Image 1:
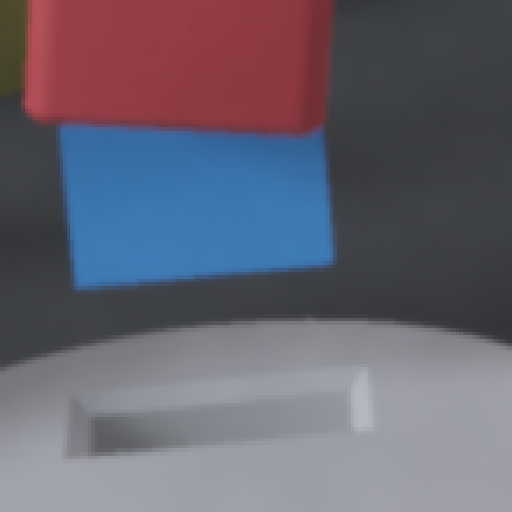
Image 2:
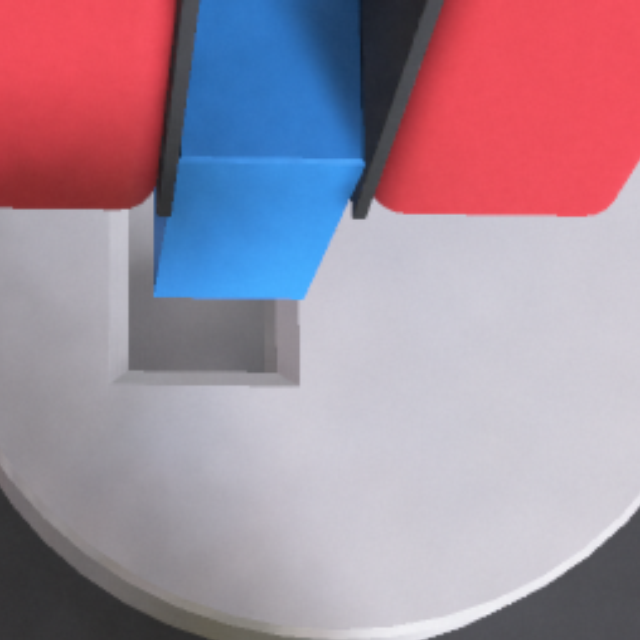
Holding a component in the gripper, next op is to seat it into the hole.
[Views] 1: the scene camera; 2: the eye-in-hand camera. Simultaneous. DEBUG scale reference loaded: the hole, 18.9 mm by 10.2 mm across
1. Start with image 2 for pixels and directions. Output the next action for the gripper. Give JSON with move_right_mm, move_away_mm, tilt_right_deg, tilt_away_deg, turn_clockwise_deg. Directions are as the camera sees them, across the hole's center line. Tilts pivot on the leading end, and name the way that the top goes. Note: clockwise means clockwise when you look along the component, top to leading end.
{"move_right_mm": -0.4, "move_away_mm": -0.2, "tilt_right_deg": 0, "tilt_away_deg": 0, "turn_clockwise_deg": 0}
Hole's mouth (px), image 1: (219, 410)
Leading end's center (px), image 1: (206, 257)
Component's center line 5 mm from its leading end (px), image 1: (199, 189)
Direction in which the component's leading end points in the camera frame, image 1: [0.06, 0.97, 0.25]
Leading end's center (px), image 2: (227, 159)
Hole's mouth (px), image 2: (203, 231)
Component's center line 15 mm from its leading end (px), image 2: (257, 38)
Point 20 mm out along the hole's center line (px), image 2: (236, 98)
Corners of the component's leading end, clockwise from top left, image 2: (153, 20), (300, 23), (303, 300), (153, 298)
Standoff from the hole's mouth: 11.7 mm
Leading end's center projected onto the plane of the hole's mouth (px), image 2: (209, 230)
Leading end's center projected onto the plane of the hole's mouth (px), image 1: (220, 412)
